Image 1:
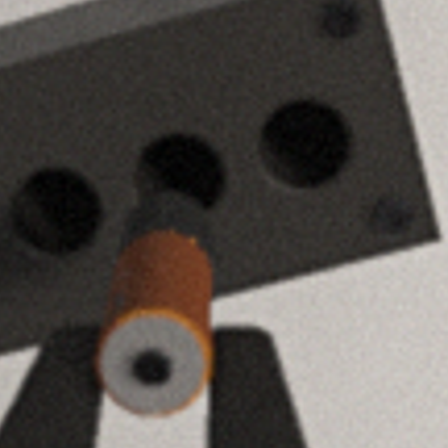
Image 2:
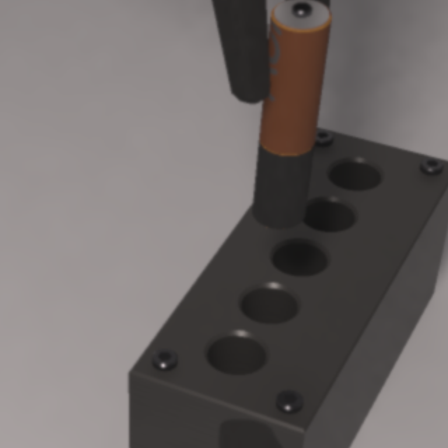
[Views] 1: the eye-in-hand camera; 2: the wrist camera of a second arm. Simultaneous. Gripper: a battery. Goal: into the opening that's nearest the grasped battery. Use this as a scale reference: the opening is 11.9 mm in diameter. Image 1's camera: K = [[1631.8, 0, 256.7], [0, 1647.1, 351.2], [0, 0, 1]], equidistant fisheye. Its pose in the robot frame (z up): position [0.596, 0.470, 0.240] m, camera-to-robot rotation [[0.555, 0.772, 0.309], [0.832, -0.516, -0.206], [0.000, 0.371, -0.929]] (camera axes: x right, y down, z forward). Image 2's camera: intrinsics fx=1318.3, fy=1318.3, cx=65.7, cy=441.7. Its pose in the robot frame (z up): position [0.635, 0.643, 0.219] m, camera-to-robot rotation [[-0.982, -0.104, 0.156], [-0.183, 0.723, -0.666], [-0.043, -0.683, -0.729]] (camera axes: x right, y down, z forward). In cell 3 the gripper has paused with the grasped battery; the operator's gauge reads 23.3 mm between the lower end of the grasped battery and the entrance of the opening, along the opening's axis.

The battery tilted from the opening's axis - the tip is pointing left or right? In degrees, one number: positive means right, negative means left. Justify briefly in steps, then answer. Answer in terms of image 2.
Tip at (278, 213)
30 mm back along its center line: (293, 83)
If it were straight, that would be at (290, 79)
The difference has a component of 3.2 px right
At about 5.59 px/mm, that's 3.2 / 5.59 = 0.6 mm
Its rear end leans asin(0.6 / 30) = 1° that way, so its tip points left
So: -1
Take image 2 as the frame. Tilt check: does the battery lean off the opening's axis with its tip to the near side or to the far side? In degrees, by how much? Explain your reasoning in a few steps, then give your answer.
Tip at (278, 213)
30 mm back along its center line: (293, 83)
If it were straight, that would be at (290, 79)
The difference has a component of 3.3 px to the near side
At about 3.01 px/mm, that's 3.3 / 3.01 = 1.1 mm
Its rear end leans asin(1.1 / 30) = 2° that way, so its tip points to the far side
So: far side, 2°
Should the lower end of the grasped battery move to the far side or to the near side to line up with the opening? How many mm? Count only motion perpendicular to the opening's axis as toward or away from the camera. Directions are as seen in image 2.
0.0 mm
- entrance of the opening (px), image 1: (178, 180)
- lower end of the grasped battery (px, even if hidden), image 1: (168, 234)
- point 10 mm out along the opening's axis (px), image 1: (174, 202)
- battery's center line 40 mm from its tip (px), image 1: (154, 350)
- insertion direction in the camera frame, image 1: [0.00, -0.37, 0.93]
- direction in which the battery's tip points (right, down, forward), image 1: [-0.02, -0.34, 0.94]
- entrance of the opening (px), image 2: (269, 303)
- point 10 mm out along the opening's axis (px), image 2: (273, 266)
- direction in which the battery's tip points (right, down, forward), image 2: [0.03, 0.65, 0.76]
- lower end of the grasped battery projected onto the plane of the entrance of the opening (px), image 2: (270, 303)
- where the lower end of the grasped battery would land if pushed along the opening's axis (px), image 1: (177, 179)
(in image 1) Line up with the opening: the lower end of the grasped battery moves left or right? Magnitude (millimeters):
right, 0.1 mm
